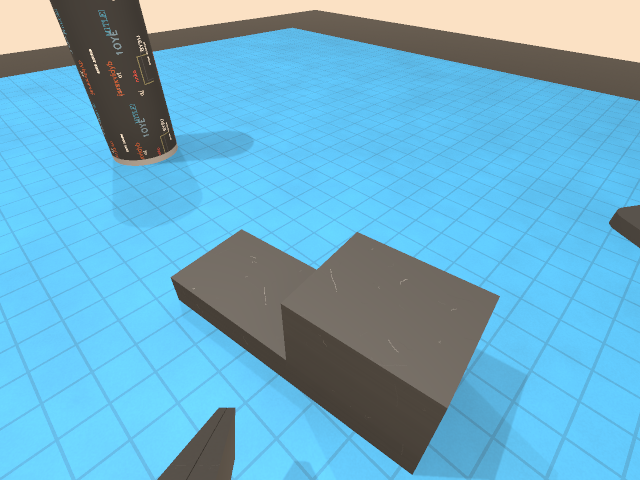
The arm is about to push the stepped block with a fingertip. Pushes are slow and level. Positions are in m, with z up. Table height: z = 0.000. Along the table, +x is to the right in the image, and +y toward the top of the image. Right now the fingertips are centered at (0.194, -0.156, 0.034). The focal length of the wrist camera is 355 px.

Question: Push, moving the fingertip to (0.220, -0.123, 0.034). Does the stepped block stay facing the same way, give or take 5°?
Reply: Yes.

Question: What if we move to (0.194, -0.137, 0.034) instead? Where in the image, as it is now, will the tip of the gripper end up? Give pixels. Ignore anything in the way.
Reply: (239, 370)

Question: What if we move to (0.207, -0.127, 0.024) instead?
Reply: (281, 359)

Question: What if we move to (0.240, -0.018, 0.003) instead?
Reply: (349, 225)
